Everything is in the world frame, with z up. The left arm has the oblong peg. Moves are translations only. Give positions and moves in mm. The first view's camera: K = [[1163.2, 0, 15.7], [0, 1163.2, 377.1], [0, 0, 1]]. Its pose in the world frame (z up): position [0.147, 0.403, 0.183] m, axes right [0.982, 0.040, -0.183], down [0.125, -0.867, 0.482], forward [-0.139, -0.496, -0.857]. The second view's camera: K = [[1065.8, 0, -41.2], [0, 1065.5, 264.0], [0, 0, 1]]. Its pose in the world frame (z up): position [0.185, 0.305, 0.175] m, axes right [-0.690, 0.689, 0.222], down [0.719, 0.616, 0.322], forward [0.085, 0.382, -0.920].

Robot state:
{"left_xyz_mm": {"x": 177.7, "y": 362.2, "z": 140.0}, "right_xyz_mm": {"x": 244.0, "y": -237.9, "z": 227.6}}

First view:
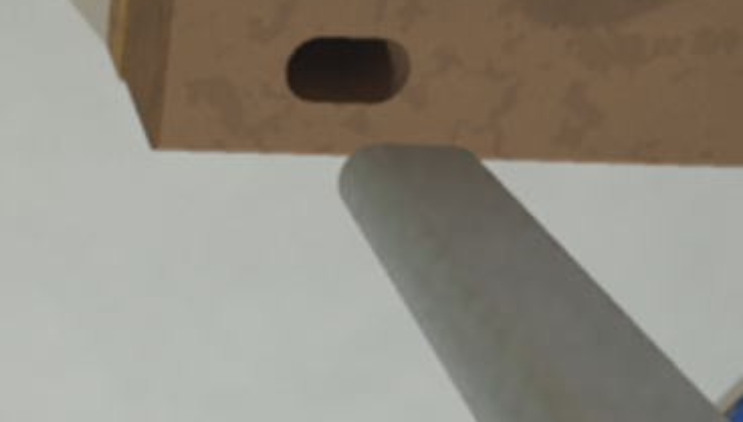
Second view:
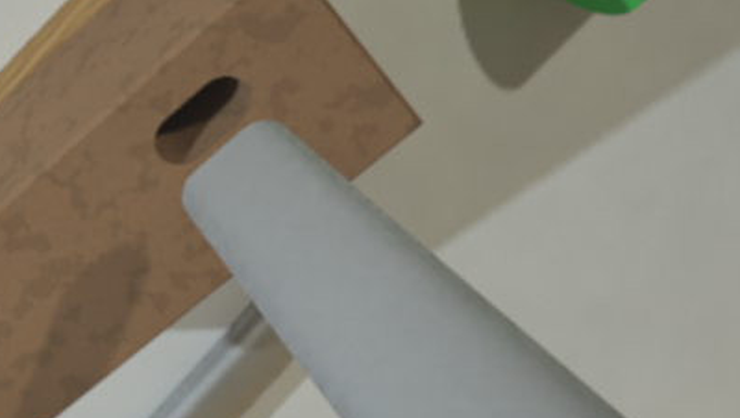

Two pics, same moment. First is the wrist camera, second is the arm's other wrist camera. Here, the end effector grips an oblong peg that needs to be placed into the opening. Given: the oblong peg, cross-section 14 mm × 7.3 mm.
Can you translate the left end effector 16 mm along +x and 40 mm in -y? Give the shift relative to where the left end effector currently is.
{"x": 16.0, "y": -40.0, "z": 0.0}
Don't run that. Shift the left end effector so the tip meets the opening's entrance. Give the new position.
{"x": 172.5, "y": 366.4, "z": 116.5}
